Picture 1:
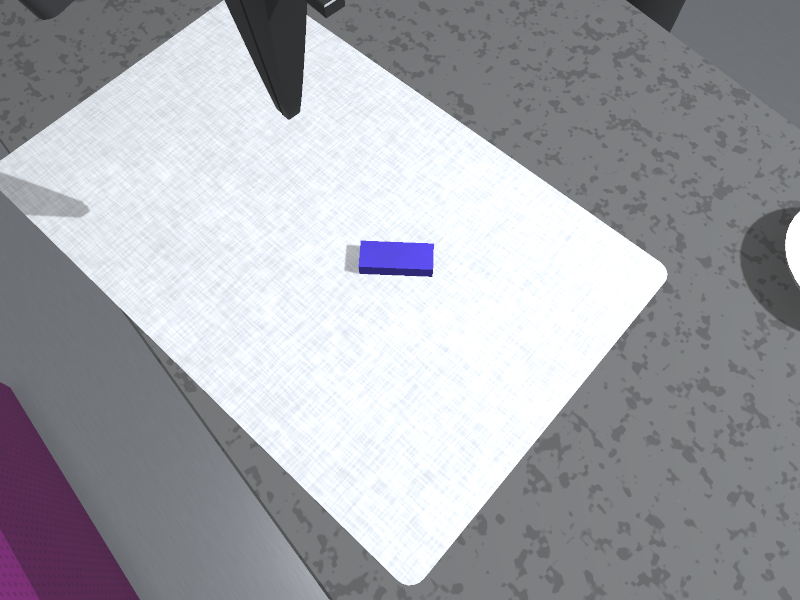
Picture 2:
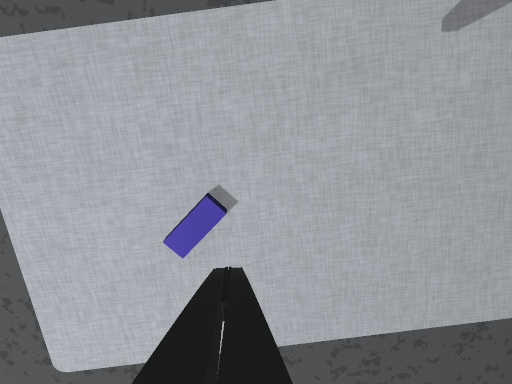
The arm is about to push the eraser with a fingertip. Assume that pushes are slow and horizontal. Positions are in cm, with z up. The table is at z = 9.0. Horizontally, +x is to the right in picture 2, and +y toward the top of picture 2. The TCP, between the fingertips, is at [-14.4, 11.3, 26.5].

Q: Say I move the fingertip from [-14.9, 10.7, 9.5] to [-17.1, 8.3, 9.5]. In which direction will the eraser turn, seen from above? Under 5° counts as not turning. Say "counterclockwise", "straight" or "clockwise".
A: straight
